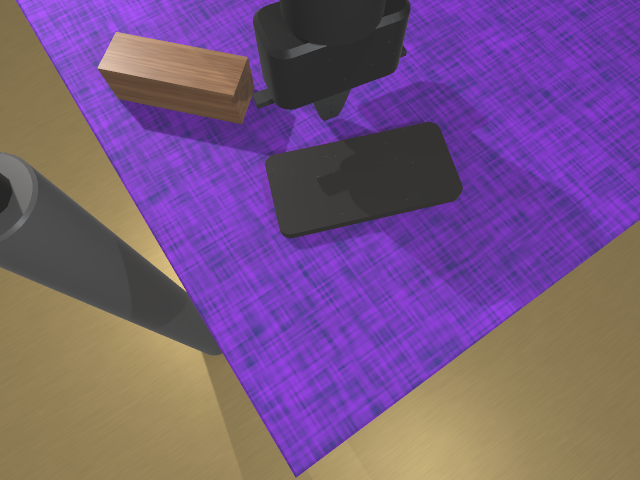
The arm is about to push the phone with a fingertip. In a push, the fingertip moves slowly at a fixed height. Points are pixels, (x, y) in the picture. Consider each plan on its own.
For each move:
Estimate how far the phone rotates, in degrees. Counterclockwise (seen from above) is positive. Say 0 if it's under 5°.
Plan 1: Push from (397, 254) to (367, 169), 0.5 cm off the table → 14
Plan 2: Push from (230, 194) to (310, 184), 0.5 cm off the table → 0
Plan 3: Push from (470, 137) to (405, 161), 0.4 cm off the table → 0
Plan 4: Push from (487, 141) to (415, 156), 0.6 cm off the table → 0
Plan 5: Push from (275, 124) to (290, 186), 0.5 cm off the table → 17
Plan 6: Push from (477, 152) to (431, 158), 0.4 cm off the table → 0
